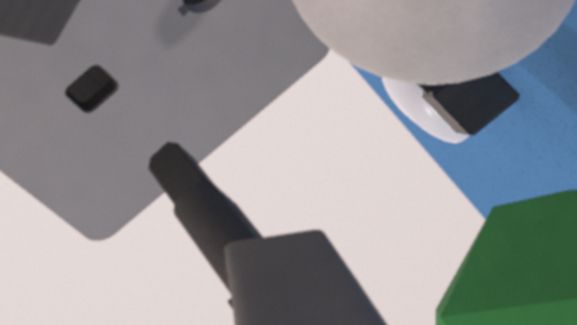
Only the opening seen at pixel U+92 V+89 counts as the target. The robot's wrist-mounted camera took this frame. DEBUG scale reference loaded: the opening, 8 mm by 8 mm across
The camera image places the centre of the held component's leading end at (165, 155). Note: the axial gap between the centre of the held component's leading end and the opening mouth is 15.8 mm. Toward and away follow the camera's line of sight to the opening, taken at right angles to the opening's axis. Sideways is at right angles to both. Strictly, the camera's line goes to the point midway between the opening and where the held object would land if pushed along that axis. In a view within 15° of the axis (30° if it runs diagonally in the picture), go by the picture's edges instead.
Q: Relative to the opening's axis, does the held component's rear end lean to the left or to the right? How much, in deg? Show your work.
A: Tip at (165, 155)
20 mm back along its center line: (224, 233)
If it were straight, that would be at (217, 233)
The difference has a component of 5.6 px to the right
At about 6.26 px/mm, that's 5.6 / 6.26 = 0.9 mm
Its rear end leans asin(0.9 / 20) = 3° that way, so its tip points to the left
Answer: 3° right

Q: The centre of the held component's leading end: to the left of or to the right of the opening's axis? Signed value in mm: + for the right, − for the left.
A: 4.6

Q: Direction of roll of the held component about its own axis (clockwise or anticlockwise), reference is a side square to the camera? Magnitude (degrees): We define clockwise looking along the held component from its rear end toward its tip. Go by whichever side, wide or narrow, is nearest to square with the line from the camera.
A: 8° anticlockwise

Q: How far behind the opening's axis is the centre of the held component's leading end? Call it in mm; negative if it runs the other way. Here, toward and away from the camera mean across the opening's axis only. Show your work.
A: Tip at (165, 155), opening at (92, 89)
Gap along the axis ≈ 15.8 mm
Pushed straight in, it lands at (131, 105)
Its miss has a component of 34.6 px away from the viewer
Scale that way ≈ 3.97 px/mm
Offset = 34.6 / 3.97 = 8.7 mm
Answer: 8.7

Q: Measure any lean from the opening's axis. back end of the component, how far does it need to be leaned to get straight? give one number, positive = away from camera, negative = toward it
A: -2°

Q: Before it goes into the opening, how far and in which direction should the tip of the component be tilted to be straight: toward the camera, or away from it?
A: 2° away from the camera
